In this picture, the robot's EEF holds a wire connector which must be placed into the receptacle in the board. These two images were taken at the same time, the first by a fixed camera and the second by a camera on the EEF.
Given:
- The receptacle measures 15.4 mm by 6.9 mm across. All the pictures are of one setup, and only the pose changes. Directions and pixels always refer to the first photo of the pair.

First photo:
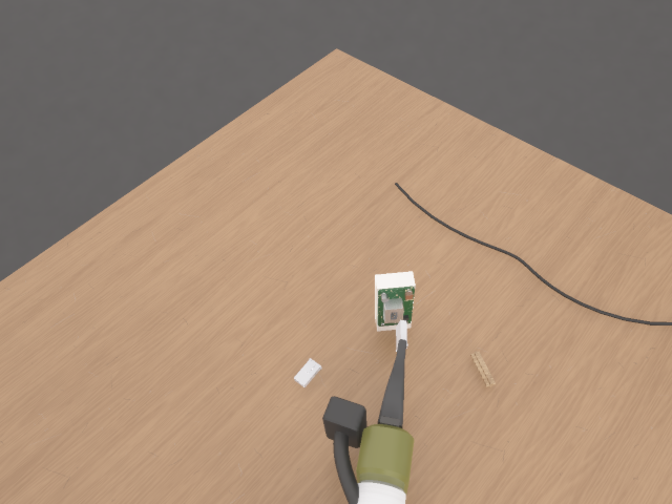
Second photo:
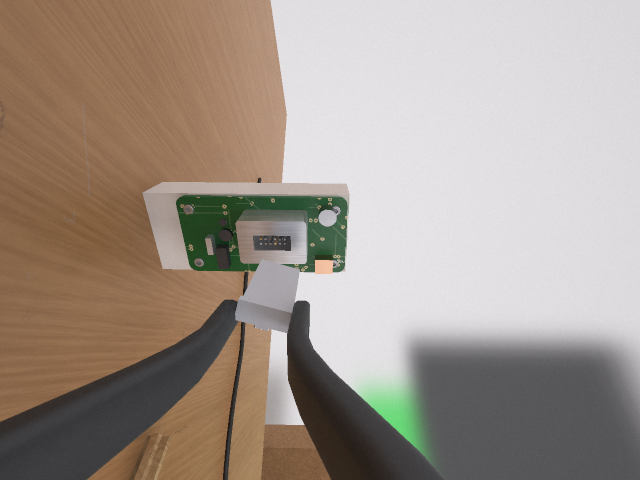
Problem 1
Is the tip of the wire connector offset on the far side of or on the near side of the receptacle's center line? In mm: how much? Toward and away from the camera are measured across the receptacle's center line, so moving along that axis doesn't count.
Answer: near side, 4 mm
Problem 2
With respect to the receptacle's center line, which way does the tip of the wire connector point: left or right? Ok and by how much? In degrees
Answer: right, 7.2°

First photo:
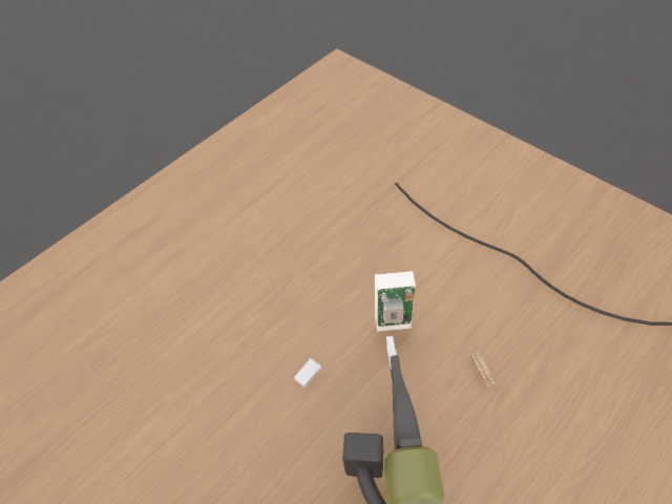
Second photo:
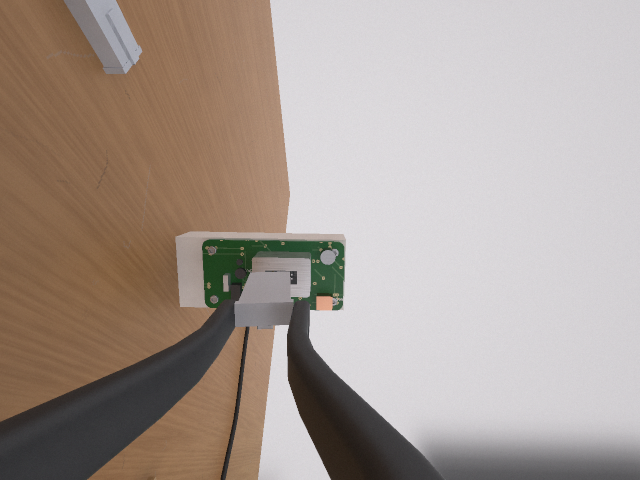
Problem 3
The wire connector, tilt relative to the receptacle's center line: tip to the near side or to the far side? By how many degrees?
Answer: far side, 6.6°
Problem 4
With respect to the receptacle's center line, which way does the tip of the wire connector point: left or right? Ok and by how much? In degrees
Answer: left, 1.2°

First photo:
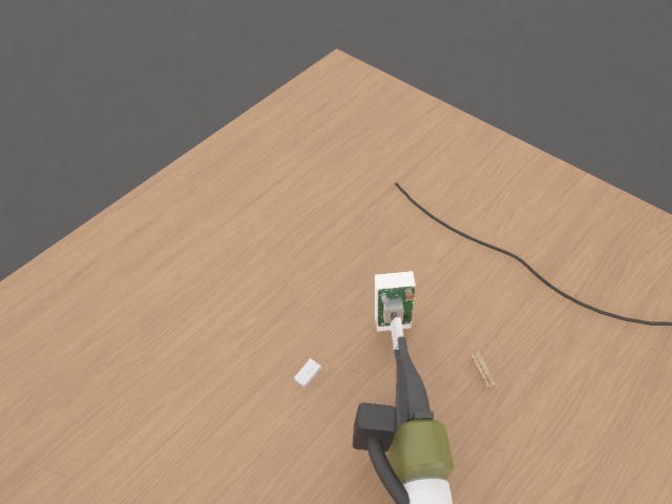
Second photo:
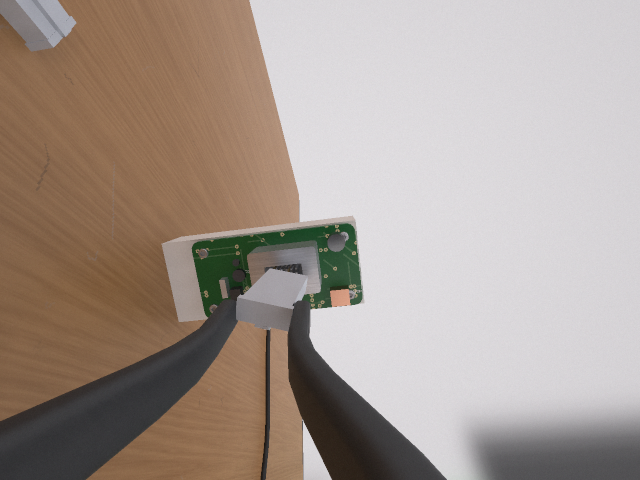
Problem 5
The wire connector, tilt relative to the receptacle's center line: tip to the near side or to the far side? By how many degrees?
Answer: near side, 5.1°
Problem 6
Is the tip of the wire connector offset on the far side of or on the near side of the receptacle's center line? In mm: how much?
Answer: near side, 3 mm
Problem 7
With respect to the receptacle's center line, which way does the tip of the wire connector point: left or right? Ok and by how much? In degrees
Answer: right, 0.6°

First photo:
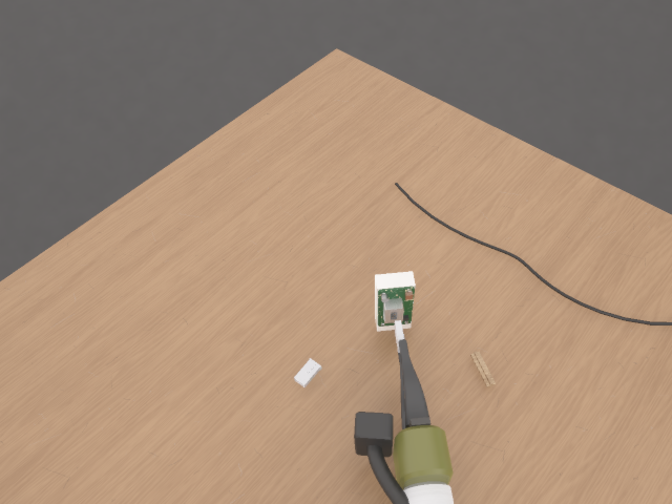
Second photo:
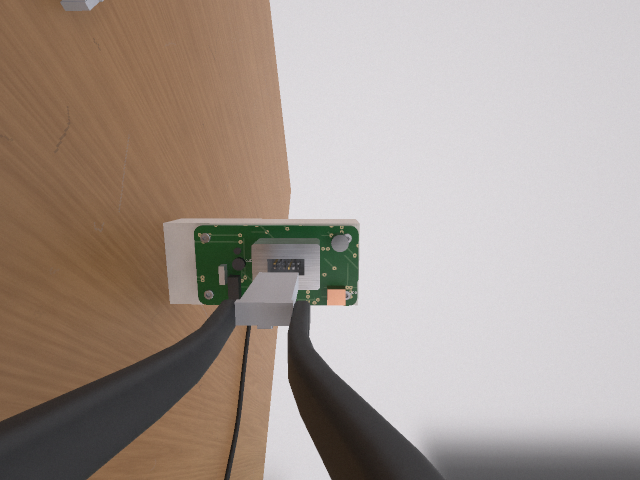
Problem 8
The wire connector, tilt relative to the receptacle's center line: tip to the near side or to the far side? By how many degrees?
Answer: 0.0°
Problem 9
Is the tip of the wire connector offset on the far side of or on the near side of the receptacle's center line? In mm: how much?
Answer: far side, 2 mm
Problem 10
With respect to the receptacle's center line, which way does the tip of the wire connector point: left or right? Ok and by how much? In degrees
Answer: 0.0°
